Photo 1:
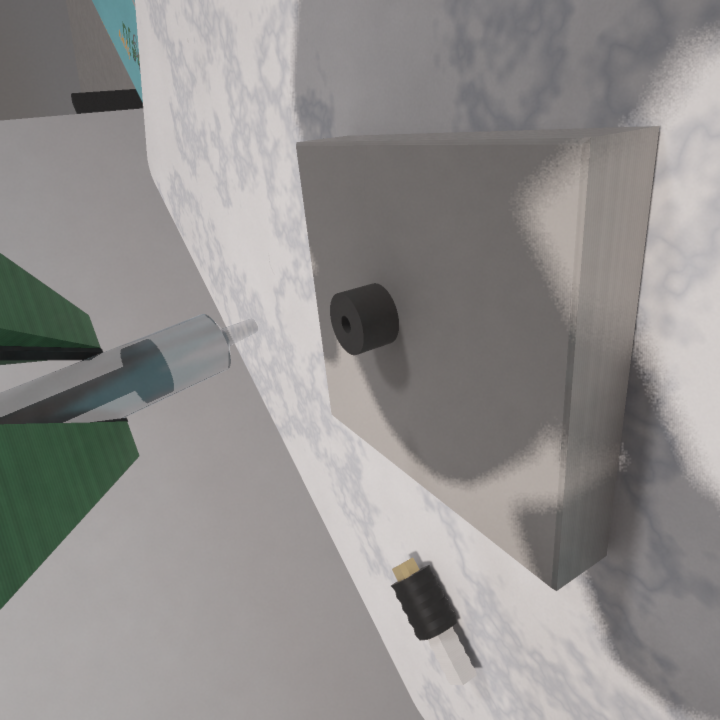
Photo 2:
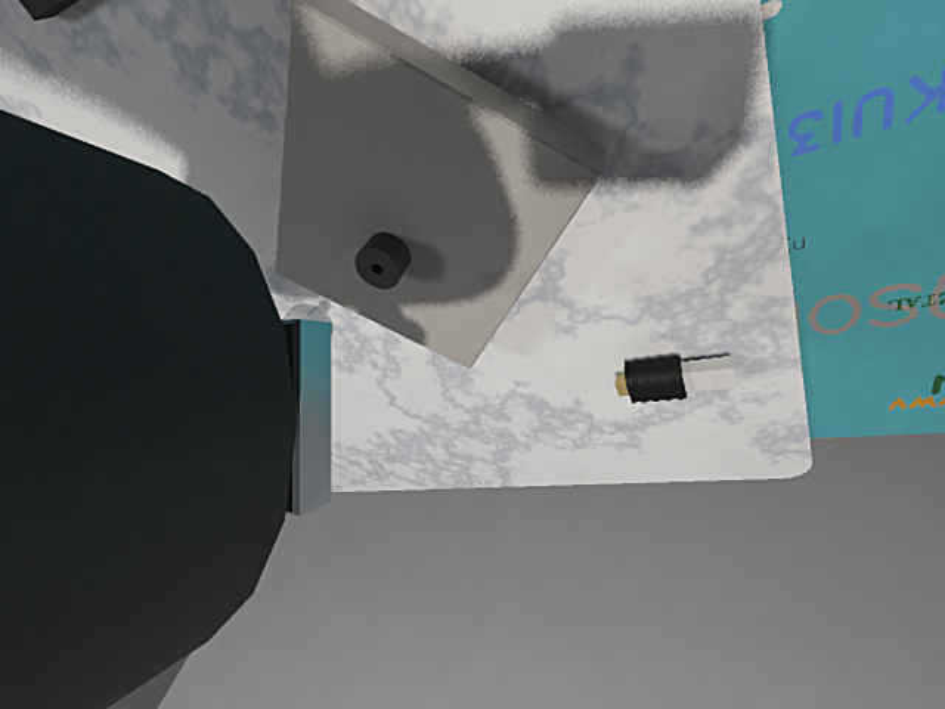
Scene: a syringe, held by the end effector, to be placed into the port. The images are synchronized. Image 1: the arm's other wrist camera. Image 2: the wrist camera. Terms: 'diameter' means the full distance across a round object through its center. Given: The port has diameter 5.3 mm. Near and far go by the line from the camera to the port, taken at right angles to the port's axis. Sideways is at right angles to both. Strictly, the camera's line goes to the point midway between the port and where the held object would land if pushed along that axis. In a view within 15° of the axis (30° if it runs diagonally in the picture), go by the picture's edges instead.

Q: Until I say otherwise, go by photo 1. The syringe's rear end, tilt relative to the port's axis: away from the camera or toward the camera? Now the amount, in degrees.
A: 8° toward
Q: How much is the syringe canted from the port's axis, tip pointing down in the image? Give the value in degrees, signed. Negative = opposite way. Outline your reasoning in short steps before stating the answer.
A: Tip at (253, 325)
50 mm back along its center line: (55, 410)
If it were straight, that would be at (43, 385)
The difference has a component of 27.6 px down in the image
At about 4.63 px/mm, that's 27.6 / 4.63 = 6.0 mm
Its rear end leans asin(6.0 / 50) = 7° that way, so its tip points up in the image
Answer: -7
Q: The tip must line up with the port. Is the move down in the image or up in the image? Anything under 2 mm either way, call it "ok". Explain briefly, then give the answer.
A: Tip at (253, 325), port at (346, 324)
Gap along the axis ≈ 27.0 mm
Pushed straight in, it lands at (342, 300)
Its miss has a component of 24.5 px up in the image
Scale that way ≈ 3.5 px/mm
Offset = 24.5 / 3.5 = 7.0 mm
Answer: down
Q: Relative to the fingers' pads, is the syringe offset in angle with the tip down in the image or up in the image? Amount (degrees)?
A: 9° up
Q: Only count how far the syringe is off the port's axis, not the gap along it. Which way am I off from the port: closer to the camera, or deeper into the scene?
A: Closer to the camera.
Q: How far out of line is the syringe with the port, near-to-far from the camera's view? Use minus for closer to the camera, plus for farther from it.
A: -2.1 mm
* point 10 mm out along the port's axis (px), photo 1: (315, 333)
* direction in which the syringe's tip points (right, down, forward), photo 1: [0.74, -0.40, 0.55]
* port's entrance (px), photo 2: (377, 269)
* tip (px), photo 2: (325, 304)
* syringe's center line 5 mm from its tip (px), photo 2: (319, 312)
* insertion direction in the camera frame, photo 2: [0.26, -0.69, 0.67]
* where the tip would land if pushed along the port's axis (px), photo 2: (359, 262)
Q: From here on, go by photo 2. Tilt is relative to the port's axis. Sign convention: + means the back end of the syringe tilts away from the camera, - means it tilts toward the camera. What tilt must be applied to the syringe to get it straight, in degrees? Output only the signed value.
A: +10
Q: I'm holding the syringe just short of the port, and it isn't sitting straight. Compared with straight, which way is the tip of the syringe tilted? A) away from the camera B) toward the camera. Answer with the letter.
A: A
